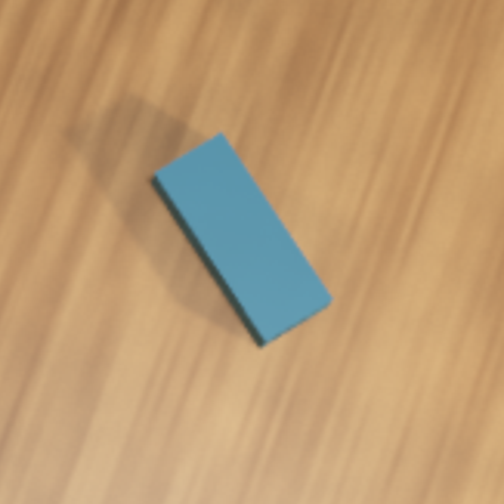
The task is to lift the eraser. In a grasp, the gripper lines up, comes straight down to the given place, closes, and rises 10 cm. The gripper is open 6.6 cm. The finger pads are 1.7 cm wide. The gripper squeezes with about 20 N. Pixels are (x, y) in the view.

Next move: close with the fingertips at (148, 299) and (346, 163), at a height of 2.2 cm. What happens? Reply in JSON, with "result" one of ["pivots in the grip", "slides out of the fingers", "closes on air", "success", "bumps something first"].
{"result": "closes on air"}
